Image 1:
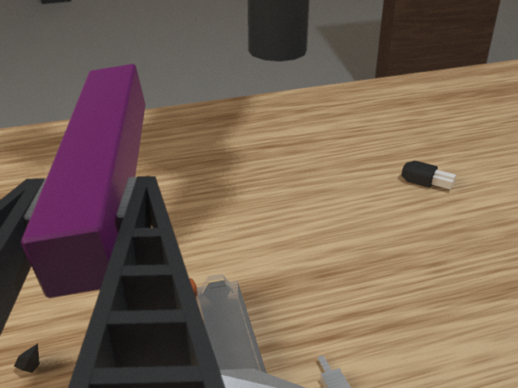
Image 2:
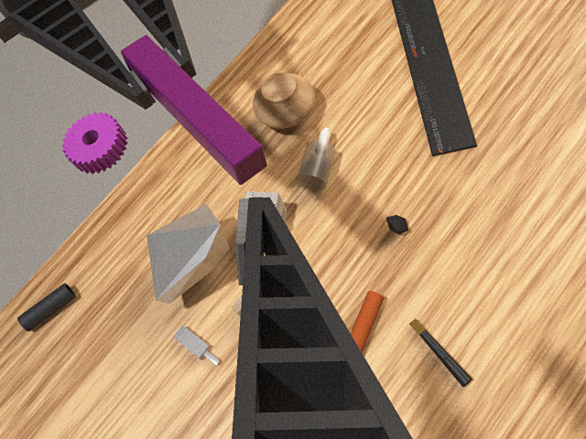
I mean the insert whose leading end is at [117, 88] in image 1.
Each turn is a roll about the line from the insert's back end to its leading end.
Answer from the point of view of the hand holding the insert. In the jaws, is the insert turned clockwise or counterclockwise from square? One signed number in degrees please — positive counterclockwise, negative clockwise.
7
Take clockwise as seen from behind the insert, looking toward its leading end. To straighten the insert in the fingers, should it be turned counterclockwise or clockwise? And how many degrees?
clockwise, 7°
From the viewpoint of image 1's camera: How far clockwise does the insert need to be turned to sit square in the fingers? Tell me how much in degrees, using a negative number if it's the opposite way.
7
